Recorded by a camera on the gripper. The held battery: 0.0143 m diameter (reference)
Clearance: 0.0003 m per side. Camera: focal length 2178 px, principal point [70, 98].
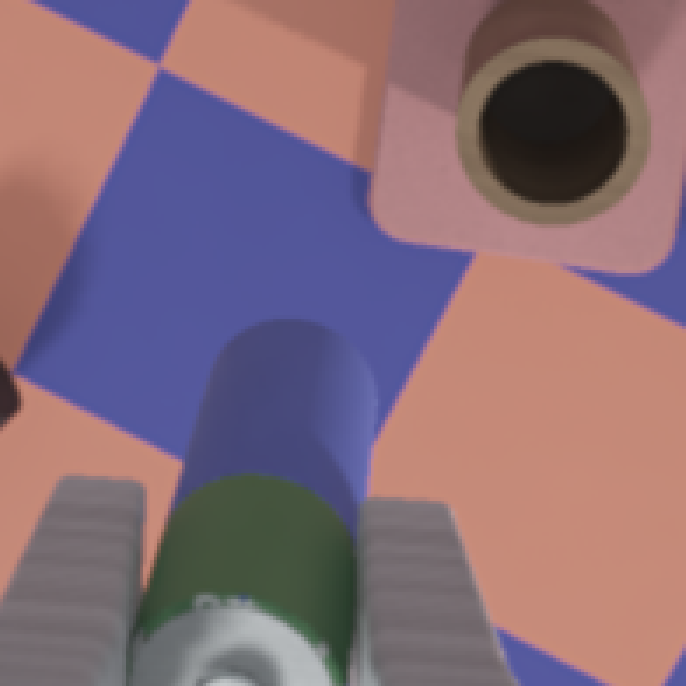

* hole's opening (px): [552, 132]
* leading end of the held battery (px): [291, 396]
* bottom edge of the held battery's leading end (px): [290, 474]
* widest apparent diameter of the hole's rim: 152 px
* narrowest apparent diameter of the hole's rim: 145 px
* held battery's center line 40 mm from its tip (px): [246, 624]
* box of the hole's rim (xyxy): [477, 59, 629, 205]
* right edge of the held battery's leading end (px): [377, 400]
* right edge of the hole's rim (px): [629, 135]
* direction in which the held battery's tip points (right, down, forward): [0.17, -0.25, 0.95]
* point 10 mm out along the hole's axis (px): [554, 152]
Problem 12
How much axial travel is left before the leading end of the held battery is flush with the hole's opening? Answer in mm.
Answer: Unclear when looking along the axis: roughly 33 to 56 mm. A look from the side would settle it.
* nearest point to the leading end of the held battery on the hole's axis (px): [563, 235]
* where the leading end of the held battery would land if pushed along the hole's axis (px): [333, 266]
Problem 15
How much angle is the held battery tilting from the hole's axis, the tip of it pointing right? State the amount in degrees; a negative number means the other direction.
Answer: -1
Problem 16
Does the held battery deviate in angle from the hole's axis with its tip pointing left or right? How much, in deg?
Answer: left, 1°
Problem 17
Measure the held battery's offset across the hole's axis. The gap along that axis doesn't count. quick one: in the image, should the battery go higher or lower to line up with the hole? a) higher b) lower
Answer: a
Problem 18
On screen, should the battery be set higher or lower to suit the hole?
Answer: higher
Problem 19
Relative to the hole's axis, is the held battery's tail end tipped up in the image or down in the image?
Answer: down
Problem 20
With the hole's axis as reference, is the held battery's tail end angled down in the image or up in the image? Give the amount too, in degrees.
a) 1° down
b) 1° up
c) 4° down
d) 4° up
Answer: c
